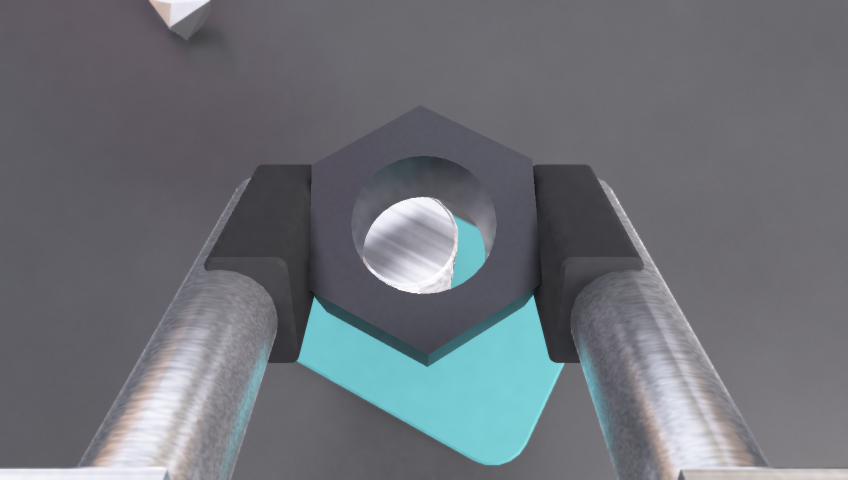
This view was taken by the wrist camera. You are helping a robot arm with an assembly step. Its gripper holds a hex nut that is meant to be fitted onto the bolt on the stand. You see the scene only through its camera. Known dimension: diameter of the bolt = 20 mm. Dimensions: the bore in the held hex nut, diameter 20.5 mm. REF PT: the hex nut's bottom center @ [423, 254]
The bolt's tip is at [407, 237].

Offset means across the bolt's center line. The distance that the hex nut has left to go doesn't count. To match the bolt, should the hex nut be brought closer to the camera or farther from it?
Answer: Farther
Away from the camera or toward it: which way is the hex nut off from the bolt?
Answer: toward
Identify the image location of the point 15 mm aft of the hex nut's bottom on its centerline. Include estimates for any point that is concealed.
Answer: [423, 226]
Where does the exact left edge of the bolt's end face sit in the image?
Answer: [360, 240]
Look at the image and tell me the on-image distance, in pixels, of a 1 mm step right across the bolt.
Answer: 5.2
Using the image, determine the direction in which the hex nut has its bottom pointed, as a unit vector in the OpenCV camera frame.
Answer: [0.00, 0.29, 0.96]
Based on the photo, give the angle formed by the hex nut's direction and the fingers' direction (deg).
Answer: 48°
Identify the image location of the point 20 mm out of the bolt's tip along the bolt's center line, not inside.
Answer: [403, 200]
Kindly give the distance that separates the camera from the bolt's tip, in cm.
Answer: 12.1 cm
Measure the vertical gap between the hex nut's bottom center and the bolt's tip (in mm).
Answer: 13.9 mm
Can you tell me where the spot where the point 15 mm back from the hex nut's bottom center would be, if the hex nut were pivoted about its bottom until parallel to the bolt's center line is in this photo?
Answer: [423, 226]
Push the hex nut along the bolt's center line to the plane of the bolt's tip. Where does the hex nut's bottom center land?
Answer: [424, 274]
